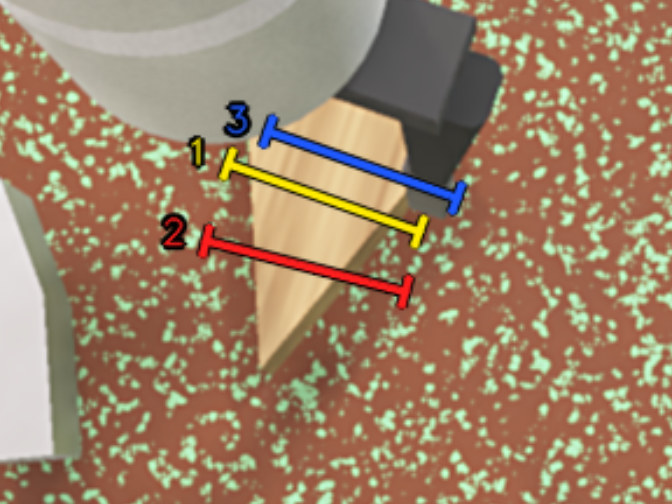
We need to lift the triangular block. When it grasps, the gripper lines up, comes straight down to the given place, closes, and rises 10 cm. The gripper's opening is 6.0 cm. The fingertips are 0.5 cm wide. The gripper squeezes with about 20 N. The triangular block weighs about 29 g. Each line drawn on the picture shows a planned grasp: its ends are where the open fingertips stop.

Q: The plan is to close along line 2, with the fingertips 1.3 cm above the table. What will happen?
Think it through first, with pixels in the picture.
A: Open fingertips: (206, 240) and (405, 291)
Way in: clear.
The fingers overlap it by 0.5 cm from their tips.
Width at the pads: 2.6 cm
Once gripped, the pads press on it about 20° from head-on.
Weight: about 29 g
Center of mass: (325, 194), 2.3 cm horizontally from the middle of where it's gripped
The pads can hold that.
Answer: It's held firmly, and lifts cleanly.
